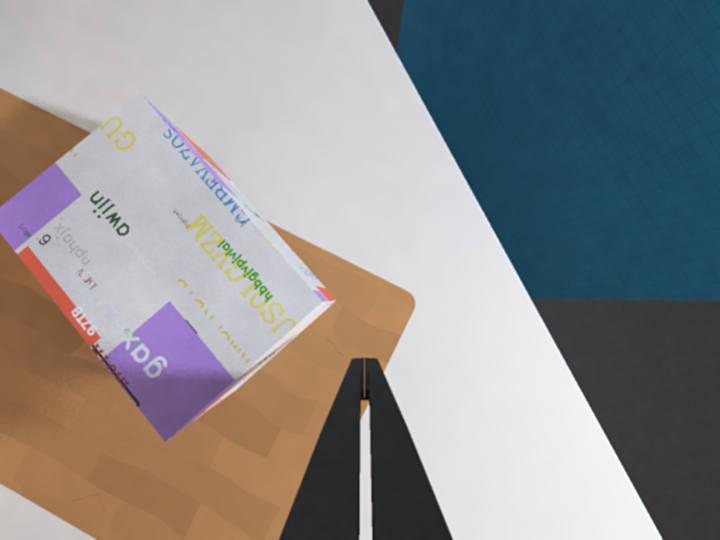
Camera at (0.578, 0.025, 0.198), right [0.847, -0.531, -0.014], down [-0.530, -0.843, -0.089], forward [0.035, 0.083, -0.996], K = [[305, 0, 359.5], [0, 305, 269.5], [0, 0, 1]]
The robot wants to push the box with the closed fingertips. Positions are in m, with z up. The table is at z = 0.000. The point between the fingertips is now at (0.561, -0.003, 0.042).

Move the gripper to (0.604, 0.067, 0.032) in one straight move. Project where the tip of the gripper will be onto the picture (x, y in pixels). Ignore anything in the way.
(364, 206)

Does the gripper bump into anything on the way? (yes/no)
no

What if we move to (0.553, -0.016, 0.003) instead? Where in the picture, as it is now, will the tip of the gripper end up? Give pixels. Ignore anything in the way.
(365, 373)

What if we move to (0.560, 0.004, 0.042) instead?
(357, 351)

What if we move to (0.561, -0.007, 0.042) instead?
(369, 369)

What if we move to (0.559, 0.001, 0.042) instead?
(357, 356)
